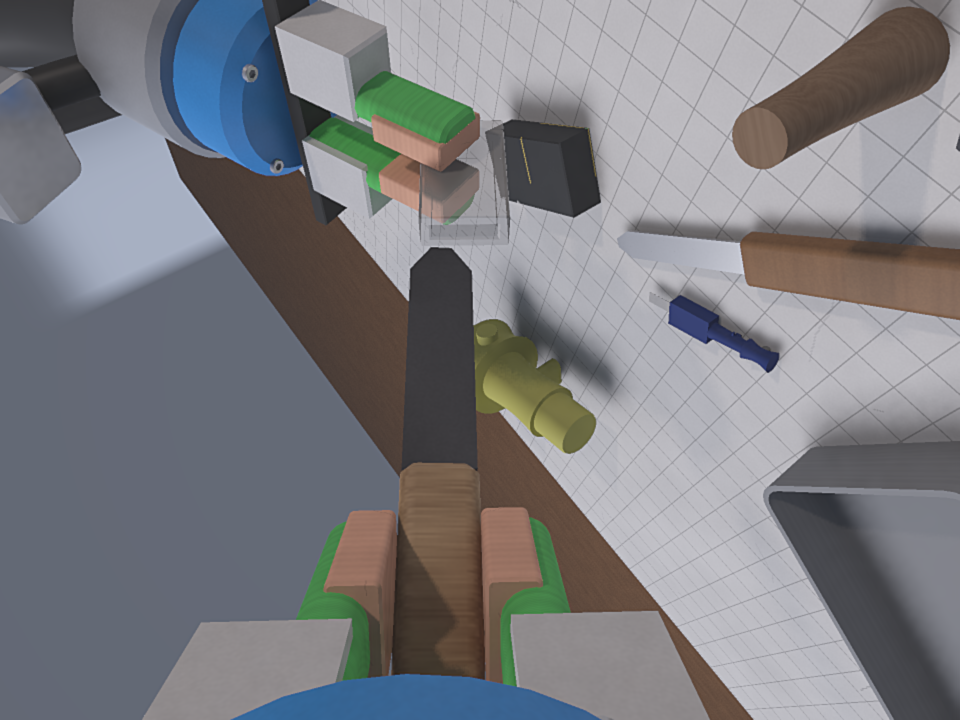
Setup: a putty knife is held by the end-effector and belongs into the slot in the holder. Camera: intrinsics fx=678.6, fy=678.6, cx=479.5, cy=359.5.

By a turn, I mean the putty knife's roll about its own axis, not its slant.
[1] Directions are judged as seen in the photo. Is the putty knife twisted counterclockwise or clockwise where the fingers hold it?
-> Clockwise
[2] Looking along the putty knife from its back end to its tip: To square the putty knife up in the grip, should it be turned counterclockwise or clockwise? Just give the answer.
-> Counterclockwise
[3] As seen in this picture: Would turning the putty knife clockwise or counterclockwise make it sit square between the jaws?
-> Counterclockwise
